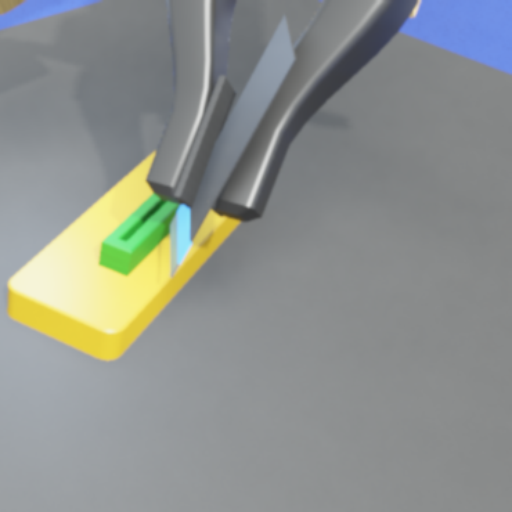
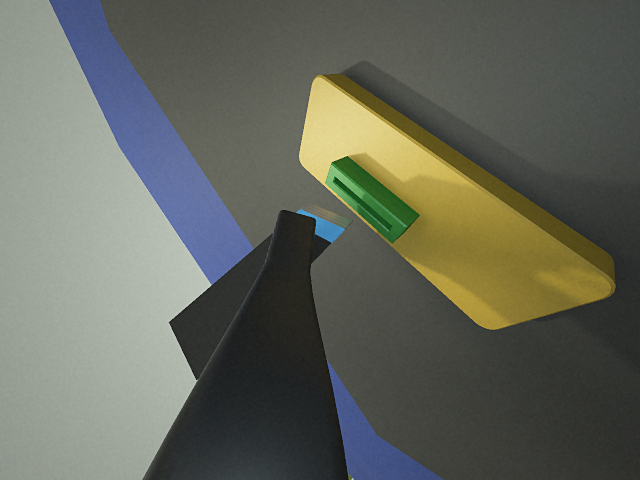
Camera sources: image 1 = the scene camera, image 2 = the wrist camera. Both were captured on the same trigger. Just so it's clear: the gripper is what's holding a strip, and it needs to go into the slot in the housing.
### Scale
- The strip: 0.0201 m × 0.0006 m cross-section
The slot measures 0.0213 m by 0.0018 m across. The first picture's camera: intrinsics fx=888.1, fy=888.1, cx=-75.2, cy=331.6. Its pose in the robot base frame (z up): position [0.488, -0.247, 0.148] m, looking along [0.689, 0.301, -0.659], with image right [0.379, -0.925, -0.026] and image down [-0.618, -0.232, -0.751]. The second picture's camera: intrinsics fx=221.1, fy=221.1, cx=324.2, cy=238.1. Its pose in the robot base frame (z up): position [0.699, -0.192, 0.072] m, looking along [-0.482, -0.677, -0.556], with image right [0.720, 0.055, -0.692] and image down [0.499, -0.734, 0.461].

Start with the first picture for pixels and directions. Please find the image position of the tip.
[171, 250]
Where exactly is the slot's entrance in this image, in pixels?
[144, 218]
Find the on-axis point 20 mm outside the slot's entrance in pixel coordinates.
[156, 144]
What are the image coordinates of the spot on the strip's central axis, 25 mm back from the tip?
[221, 160]
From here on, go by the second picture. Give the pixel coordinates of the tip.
[328, 211]
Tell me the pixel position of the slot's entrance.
[360, 203]
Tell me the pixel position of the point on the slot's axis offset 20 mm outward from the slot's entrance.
[307, 235]
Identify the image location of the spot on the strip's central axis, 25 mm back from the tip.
[271, 264]
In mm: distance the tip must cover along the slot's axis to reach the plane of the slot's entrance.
0.4 mm
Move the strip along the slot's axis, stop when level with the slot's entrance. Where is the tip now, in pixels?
[329, 210]
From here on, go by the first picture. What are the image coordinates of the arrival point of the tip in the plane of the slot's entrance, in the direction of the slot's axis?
[171, 251]
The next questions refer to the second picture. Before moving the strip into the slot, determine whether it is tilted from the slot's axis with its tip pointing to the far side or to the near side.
Near side
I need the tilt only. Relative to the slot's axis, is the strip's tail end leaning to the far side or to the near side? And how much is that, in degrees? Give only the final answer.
10° to the far side
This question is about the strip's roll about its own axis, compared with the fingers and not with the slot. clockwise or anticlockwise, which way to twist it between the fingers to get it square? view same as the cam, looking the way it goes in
clockwise
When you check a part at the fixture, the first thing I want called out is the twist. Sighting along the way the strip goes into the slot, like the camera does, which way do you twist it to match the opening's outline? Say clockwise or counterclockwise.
clockwise
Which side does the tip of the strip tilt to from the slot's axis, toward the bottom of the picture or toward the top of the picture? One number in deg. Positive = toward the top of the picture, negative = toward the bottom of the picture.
11
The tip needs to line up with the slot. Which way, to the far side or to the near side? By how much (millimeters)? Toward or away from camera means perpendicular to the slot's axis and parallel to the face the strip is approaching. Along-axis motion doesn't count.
13.6 mm to the near side
